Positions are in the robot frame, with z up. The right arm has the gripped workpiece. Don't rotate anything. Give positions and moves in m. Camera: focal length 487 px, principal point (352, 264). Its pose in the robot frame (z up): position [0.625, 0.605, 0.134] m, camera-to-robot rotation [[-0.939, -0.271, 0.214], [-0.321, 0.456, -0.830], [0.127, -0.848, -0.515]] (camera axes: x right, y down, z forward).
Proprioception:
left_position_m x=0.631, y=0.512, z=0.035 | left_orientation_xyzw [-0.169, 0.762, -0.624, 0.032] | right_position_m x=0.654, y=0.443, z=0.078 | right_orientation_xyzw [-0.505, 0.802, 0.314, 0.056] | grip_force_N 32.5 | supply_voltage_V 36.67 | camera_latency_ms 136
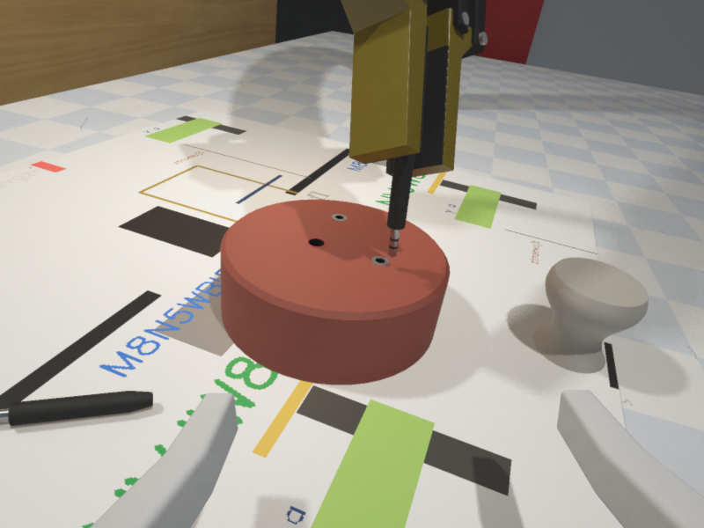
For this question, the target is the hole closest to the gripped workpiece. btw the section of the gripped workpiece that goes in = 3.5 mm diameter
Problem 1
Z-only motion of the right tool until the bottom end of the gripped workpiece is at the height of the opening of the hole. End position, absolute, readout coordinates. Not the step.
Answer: x=0.654, y=0.443, z=0.072
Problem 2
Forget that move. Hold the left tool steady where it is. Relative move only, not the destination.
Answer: x=0.000, y=0.000, z=0.000
